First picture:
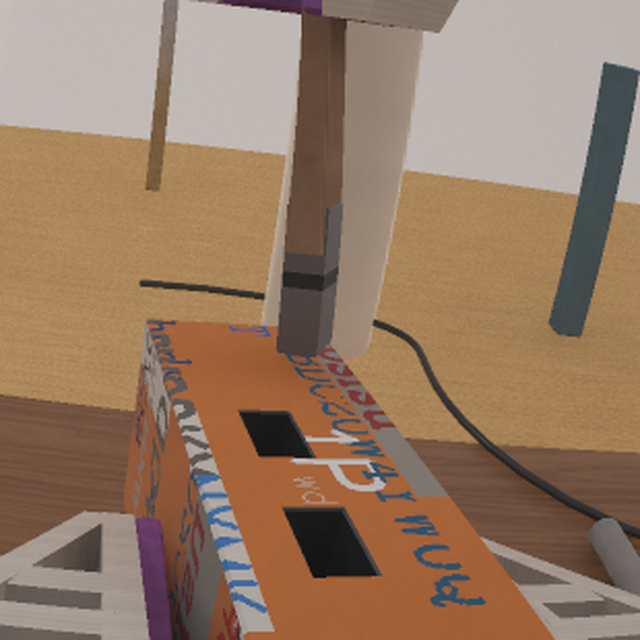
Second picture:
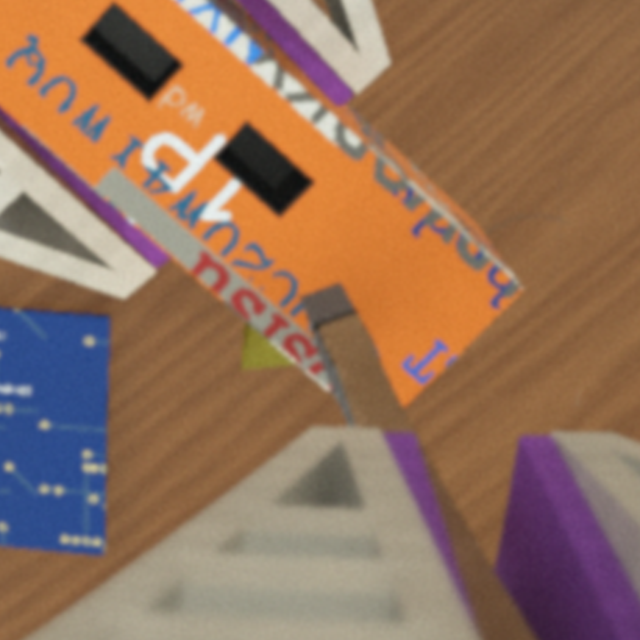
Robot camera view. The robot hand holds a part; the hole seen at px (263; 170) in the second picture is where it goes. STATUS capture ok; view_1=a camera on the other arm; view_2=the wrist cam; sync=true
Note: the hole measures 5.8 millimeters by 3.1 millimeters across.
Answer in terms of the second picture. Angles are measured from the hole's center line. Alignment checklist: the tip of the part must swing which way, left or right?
right
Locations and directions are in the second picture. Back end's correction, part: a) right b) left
b
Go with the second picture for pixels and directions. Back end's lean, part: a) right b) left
a
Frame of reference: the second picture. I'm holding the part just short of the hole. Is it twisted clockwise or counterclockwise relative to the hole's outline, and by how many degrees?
Clockwise, 29 degrees.
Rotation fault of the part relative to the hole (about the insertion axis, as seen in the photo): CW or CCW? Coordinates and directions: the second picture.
CW
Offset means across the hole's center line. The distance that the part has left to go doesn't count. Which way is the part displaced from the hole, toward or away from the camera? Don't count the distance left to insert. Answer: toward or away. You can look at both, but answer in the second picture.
away
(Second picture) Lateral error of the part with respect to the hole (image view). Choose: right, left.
Right
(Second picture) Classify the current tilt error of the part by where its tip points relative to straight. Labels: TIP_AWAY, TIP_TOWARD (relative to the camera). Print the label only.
TIP_TOWARD
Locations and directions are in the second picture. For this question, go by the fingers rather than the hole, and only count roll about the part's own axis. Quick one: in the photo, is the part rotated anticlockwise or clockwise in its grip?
It's rotated anticlockwise in its grip.
